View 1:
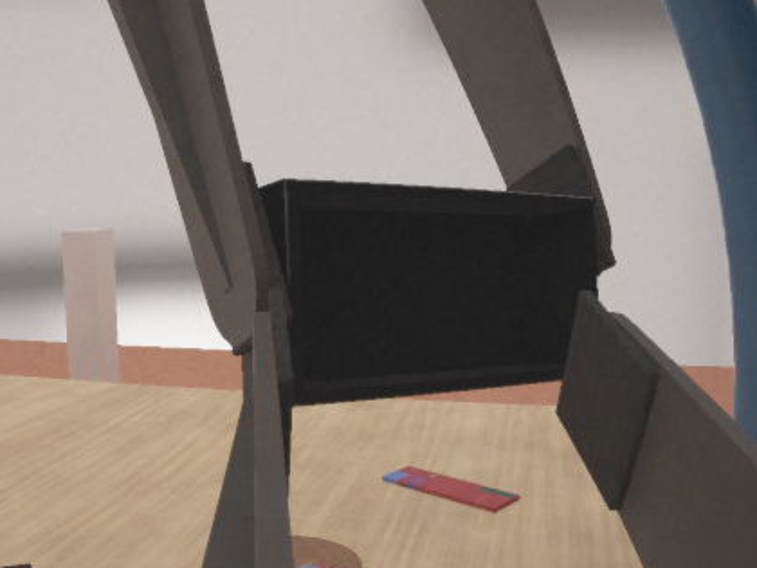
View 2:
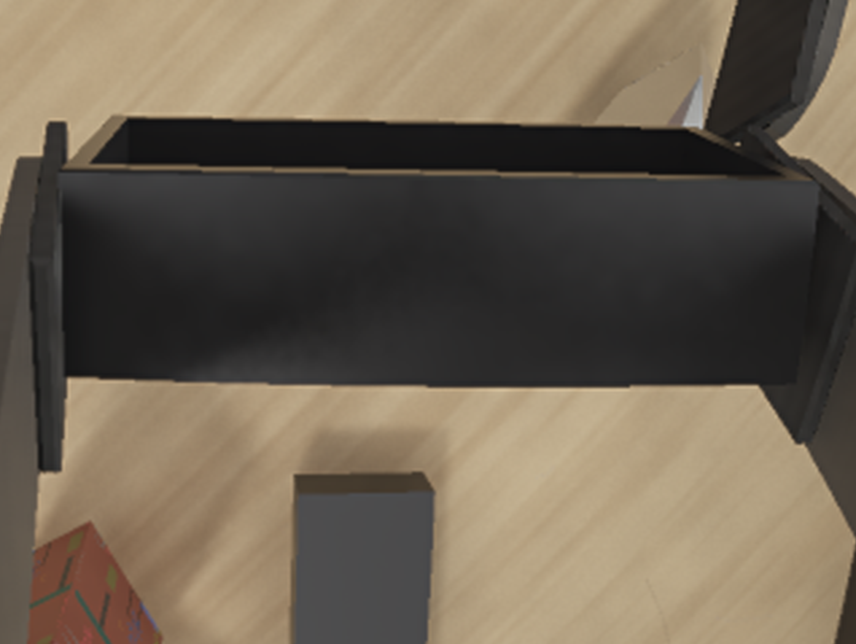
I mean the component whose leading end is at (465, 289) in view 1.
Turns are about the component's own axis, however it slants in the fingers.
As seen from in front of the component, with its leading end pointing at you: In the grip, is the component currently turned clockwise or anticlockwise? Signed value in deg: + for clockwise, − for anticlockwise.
6

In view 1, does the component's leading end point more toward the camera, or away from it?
Toward
